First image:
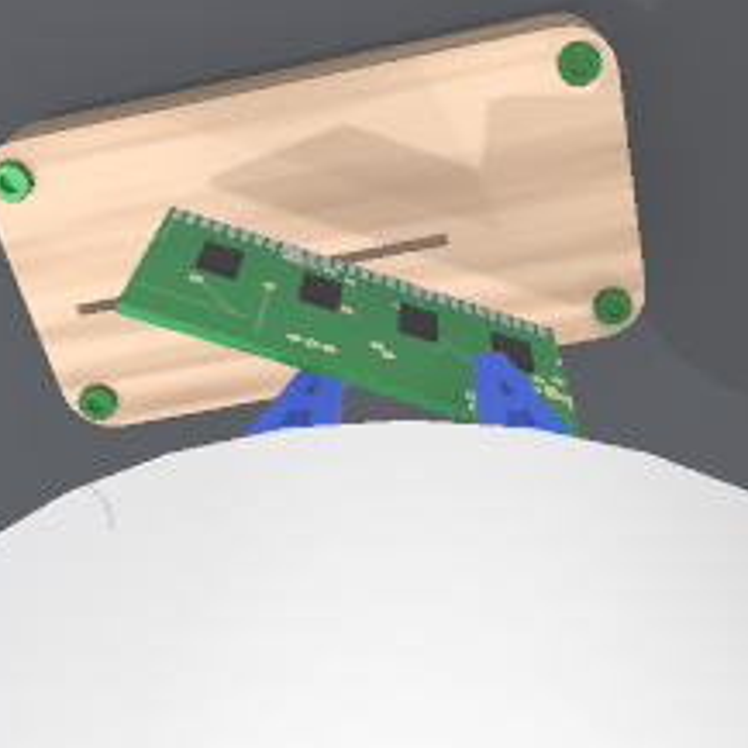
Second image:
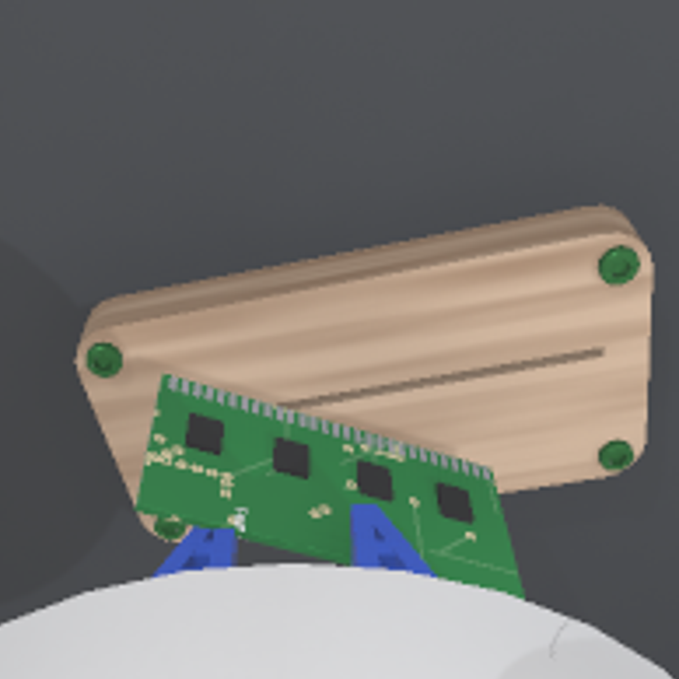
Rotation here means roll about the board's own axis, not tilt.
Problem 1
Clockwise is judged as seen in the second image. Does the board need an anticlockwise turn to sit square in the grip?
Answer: Yes
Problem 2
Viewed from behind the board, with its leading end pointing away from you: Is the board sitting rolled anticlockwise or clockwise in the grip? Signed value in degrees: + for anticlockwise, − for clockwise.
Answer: -19
